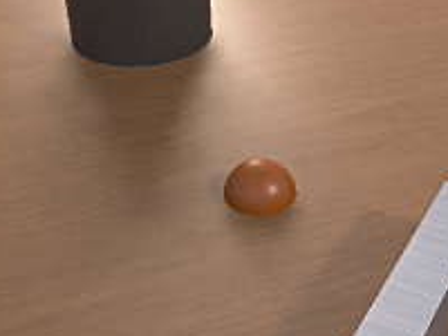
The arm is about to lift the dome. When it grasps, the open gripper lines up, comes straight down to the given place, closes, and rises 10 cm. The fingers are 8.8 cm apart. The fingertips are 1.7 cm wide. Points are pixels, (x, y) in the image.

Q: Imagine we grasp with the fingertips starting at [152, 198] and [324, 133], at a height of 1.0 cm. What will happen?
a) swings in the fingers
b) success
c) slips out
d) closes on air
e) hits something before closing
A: c
